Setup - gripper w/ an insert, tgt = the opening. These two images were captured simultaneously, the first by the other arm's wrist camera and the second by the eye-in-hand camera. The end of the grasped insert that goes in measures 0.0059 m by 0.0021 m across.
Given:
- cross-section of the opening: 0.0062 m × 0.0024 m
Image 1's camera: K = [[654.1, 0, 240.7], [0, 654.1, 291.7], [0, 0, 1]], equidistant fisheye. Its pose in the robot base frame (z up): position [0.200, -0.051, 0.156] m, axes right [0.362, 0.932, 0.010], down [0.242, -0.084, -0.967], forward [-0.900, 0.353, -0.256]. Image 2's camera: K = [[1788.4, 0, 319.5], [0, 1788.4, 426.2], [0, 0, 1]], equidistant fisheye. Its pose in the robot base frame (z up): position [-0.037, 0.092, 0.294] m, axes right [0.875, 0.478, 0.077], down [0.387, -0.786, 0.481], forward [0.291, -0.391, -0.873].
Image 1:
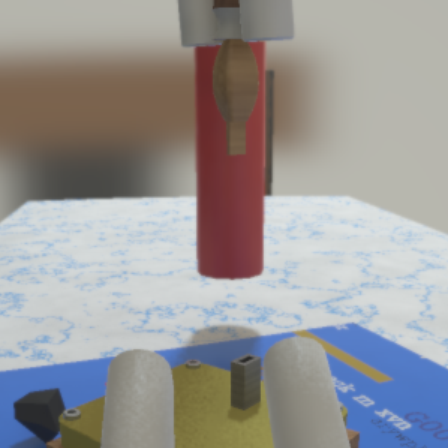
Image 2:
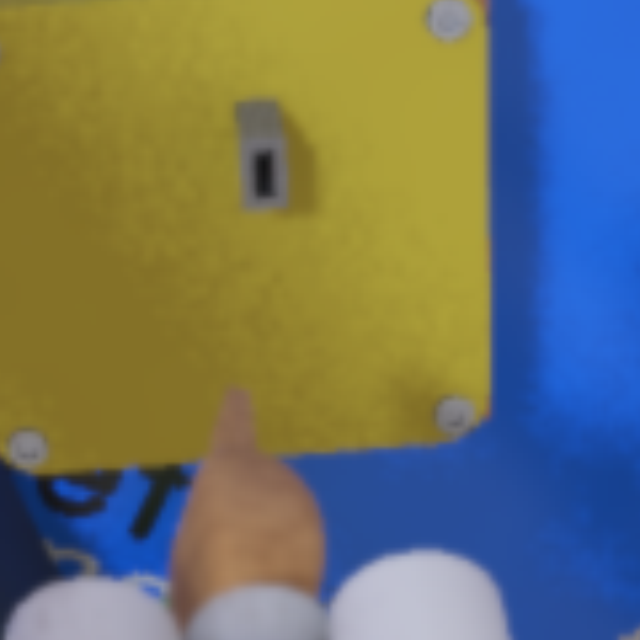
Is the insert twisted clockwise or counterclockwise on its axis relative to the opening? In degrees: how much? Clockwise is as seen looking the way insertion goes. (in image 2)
Can't tell exactly from this view: probably between 46 degrees clockwise and 17 degrees clockwise. A closer look or another angle would help.
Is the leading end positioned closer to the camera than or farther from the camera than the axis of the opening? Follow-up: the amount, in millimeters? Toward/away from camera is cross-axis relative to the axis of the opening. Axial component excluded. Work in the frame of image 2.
2.2 mm closer
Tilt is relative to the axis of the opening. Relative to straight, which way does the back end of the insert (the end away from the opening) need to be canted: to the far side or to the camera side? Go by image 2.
Camera side
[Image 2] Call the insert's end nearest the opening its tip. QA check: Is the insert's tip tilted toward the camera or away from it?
The tip is tilted 3° toward the camera.
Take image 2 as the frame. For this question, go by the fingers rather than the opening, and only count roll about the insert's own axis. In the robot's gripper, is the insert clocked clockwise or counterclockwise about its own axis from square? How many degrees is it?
Can't tell exactly from this view: probably between 31 degrees clockwise and 1 degree clockwise. I'd look again from closer, or from another side.
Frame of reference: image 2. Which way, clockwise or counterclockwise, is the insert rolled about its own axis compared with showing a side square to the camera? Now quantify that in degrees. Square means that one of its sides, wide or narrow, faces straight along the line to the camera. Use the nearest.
Unclear from this view: somewhere between 45 degrees clockwise and 15 degrees clockwise. A closer look or another angle would help.
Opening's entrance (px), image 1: (246, 359)
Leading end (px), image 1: (236, 154)
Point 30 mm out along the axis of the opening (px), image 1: (247, 271)
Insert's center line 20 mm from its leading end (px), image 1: (235, 92)
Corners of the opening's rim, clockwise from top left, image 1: (237, 361), (249, 356), (254, 357), (243, 362)
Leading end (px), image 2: (230, 413)
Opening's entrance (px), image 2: (264, 174)
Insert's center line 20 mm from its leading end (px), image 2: (242, 535)
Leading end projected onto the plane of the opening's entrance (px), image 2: (213, 164)
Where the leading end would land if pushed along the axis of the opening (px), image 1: (234, 353)
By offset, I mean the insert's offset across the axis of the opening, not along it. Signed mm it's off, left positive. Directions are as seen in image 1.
3.9 mm
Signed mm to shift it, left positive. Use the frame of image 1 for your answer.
-3.9 mm
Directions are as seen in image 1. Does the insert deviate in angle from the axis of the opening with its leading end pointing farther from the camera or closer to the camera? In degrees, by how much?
3 degrees farther
